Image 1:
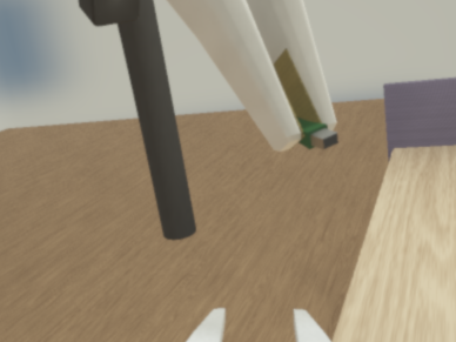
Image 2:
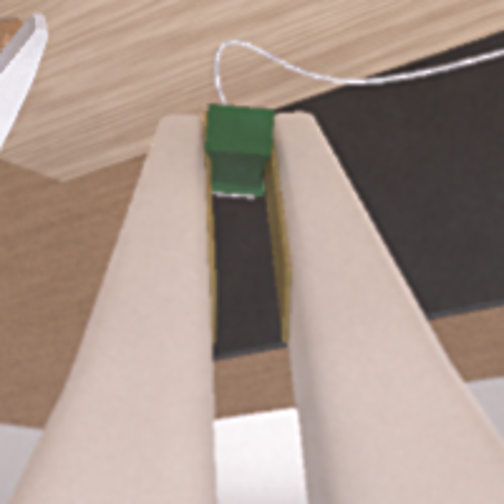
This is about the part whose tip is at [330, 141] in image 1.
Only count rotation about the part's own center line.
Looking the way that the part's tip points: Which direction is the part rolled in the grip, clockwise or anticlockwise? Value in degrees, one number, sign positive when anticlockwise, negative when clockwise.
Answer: -6
